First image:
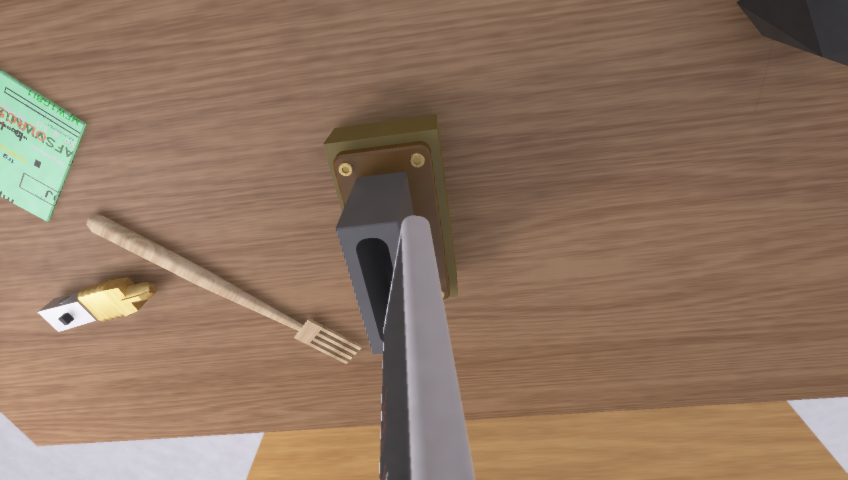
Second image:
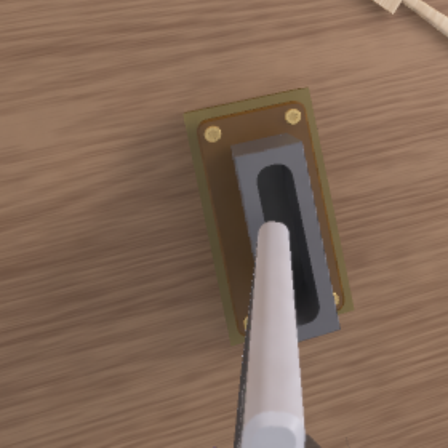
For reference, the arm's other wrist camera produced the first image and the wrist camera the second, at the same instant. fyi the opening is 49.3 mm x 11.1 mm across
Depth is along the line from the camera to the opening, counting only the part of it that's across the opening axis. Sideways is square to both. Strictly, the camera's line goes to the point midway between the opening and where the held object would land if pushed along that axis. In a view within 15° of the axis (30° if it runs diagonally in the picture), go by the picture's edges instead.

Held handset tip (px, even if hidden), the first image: (405,278)
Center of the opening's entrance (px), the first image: (383,295)
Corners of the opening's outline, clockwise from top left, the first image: (353,239), (386,236), (409,343), (381,345)
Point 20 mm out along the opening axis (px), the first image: (376,336)
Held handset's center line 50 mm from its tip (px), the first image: (411,403)
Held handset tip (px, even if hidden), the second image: (264,301)
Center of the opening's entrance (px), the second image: (288,244)
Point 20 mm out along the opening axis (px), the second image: (296,261)
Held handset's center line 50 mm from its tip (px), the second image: (261,392)
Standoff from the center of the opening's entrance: 7.3 mm
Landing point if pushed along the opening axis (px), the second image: (262,293)
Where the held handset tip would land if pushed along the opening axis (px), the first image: (406,265)

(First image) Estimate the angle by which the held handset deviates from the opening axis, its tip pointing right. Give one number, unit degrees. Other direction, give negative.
-5

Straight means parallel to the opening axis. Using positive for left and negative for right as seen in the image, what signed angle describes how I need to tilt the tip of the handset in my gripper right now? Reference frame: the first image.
-5°

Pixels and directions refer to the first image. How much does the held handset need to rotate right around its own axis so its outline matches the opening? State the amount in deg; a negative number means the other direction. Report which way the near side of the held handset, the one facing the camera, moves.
-19

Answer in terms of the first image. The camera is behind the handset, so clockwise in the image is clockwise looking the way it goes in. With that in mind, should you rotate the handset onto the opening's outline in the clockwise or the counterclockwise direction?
Rotate it in the counterclockwise direction.

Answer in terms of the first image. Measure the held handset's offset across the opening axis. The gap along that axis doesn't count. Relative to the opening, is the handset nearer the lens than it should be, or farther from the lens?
Nearer

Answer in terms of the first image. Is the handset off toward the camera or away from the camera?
toward the camera

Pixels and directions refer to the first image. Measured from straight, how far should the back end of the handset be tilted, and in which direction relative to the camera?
5°, away from the camera

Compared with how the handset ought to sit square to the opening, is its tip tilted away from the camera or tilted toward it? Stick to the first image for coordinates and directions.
Away from the camera

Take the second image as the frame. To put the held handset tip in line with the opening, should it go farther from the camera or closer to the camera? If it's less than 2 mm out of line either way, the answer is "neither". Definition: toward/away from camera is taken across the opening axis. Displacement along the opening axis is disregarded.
Closer

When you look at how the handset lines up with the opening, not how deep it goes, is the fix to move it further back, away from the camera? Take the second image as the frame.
No

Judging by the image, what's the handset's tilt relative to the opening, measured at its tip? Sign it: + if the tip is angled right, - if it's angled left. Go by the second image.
6°

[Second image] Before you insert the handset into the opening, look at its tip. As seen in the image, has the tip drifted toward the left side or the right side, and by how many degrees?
The right side, 6 degrees
